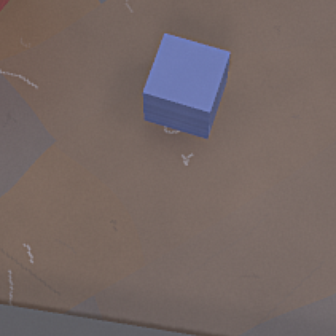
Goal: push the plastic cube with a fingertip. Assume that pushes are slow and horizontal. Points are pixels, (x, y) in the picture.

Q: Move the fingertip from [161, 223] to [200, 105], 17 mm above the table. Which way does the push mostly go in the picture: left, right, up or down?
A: up

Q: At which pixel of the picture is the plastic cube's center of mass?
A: [186, 86]

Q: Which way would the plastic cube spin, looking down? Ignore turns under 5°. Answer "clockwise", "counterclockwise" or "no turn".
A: counterclockwise
